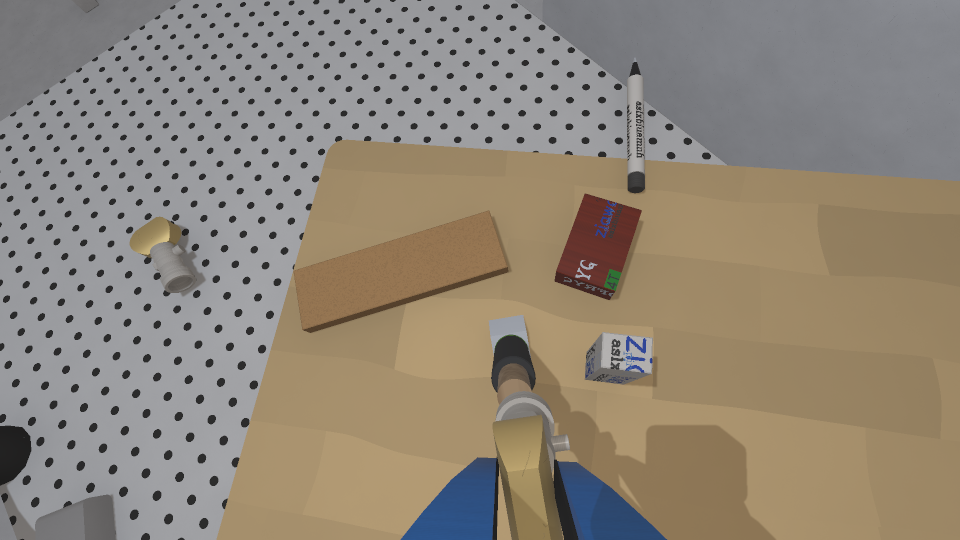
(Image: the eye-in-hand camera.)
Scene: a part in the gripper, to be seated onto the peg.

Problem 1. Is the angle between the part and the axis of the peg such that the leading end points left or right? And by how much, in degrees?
right, 1 degree
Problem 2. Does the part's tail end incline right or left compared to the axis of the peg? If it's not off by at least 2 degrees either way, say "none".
none
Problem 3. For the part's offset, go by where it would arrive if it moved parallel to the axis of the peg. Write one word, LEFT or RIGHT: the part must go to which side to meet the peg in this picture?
LEFT
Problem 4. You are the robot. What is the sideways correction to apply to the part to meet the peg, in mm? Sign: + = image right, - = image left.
-3 mm
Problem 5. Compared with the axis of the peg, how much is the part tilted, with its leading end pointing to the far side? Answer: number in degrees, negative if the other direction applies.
0
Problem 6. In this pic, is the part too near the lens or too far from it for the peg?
Too far
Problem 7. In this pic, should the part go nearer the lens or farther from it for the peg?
Nearer
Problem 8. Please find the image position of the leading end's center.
(524, 419)
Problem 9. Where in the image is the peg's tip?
(514, 396)
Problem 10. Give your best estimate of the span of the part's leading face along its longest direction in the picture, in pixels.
57 px
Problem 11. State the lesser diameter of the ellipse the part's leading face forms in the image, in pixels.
55 px
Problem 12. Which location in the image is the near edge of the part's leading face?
(521, 391)
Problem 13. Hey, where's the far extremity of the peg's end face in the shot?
(516, 414)
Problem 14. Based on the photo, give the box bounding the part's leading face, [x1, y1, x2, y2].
[496, 390, 552, 447]
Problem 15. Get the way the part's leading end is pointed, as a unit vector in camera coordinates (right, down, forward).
[0.08, -0.01, 1.00]
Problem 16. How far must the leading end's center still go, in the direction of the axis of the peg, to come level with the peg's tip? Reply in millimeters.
27 mm
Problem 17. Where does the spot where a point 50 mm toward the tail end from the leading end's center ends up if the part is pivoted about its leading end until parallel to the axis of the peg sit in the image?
(532, 483)
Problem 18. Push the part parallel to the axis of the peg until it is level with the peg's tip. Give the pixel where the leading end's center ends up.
(521, 398)
